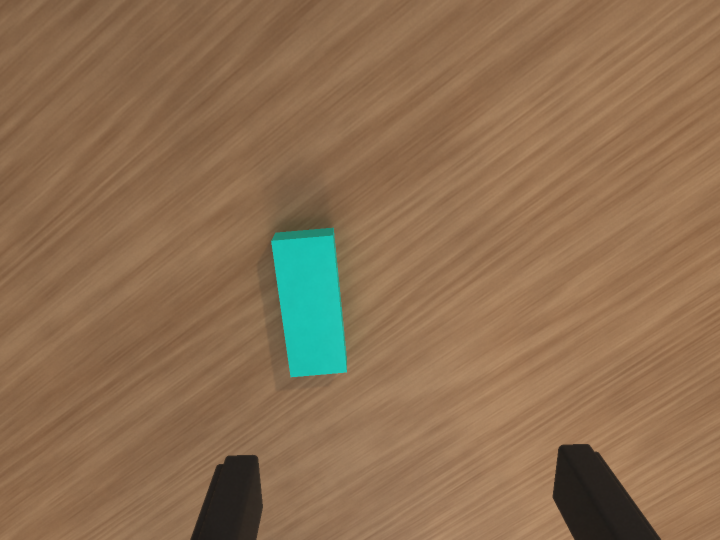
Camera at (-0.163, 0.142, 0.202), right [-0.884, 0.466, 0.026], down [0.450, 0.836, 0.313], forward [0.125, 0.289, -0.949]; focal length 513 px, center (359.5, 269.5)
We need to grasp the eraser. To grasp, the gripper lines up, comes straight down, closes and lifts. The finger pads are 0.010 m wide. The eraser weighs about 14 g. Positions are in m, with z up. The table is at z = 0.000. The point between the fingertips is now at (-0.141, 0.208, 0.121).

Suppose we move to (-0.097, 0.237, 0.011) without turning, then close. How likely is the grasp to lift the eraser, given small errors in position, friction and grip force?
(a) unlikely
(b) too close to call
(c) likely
a

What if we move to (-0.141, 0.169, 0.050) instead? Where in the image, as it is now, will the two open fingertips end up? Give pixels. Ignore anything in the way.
(231, 221) and (417, 216)

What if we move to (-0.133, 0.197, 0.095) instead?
(222, 385) and (461, 378)

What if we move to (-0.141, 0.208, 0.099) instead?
(276, 413) and (517, 405)

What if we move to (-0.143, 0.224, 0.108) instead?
(313, 487) and (563, 478)
